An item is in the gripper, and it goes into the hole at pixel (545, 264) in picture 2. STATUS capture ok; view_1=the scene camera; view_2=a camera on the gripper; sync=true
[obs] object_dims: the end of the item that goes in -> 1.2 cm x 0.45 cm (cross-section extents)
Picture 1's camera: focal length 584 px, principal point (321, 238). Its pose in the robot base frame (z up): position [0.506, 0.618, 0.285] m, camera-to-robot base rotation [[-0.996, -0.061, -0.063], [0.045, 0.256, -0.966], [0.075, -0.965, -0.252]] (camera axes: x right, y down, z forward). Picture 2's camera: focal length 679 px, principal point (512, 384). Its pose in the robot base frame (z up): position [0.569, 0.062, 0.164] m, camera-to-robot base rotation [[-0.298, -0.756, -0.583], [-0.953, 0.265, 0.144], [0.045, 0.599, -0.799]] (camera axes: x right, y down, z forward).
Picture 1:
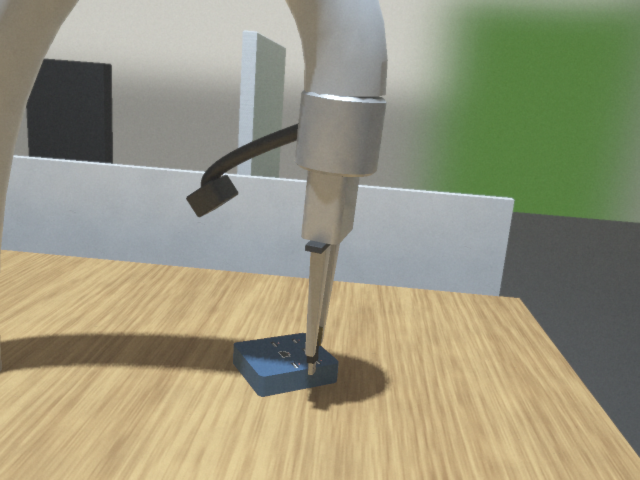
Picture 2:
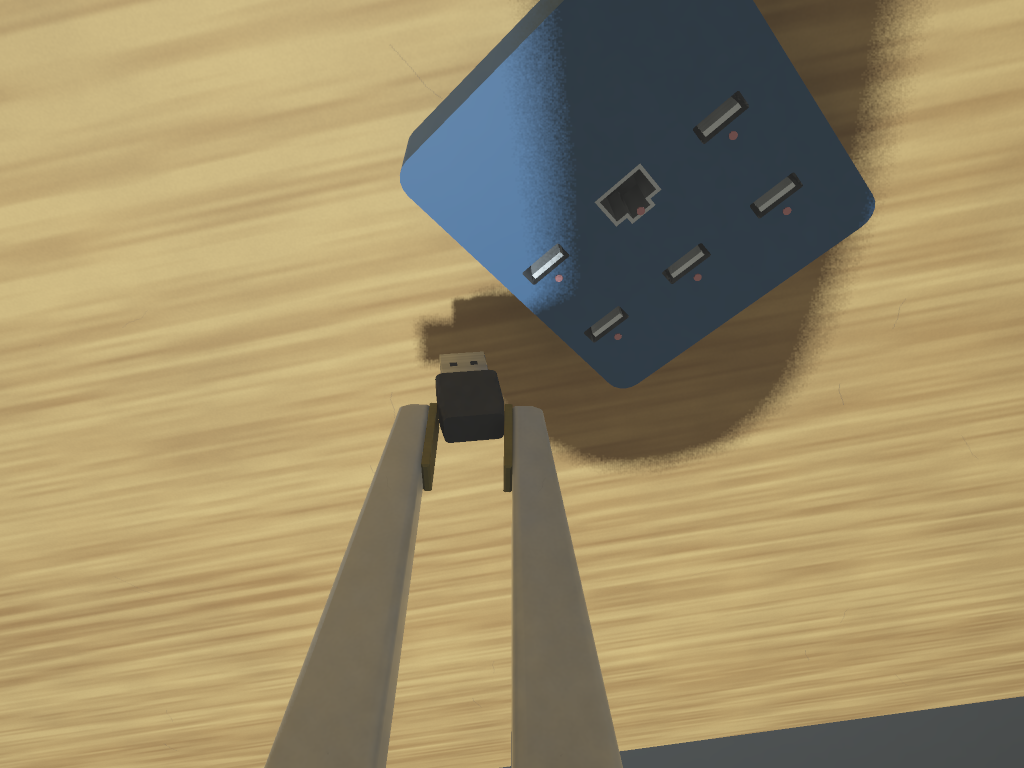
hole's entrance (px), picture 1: (294, 365)
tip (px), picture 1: (311, 372)
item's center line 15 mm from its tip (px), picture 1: (312, 358)
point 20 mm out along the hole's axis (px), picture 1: (295, 347)
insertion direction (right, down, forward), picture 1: [-0.08, 0.96, 0.25]
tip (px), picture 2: (461, 359)
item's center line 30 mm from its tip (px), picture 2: (474, 426)
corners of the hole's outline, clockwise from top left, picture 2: (521, 273), (557, 242), (570, 255), (534, 285)
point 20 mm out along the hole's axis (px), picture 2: (553, 303)
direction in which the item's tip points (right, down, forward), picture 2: [-0.15, -0.55, 0.82]
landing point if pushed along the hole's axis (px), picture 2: (462, 345)
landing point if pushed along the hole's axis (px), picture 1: (311, 379)

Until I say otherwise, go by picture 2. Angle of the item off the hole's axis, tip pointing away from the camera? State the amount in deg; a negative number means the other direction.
3.0

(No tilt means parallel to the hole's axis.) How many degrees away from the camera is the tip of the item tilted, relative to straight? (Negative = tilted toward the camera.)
3.0°

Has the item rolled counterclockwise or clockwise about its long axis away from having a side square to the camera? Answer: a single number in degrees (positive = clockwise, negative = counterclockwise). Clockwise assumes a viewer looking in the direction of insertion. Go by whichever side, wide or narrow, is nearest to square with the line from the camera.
7.2

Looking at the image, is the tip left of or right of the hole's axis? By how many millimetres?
left, 23.6 mm

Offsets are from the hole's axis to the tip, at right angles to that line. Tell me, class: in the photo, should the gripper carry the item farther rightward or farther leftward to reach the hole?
It should carry it farther rightward.

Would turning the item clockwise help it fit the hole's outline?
No.

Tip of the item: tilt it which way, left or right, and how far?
6.4° to the right

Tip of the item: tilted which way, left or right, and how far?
6.4° to the left

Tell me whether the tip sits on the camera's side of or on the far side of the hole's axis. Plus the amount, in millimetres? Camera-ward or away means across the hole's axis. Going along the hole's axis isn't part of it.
far side, 23.0 mm

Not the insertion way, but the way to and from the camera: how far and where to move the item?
23.0 mm closer to the camera
